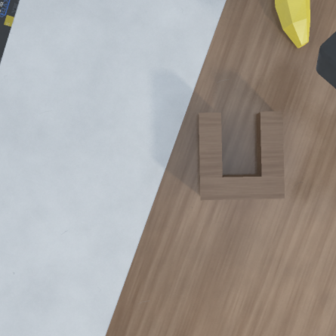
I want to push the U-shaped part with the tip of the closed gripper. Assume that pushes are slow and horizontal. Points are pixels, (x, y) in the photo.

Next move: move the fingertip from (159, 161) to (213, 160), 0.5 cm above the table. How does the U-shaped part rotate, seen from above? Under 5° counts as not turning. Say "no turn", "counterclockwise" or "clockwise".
no turn

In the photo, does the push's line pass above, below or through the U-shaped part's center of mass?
Through it

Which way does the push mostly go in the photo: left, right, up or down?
right
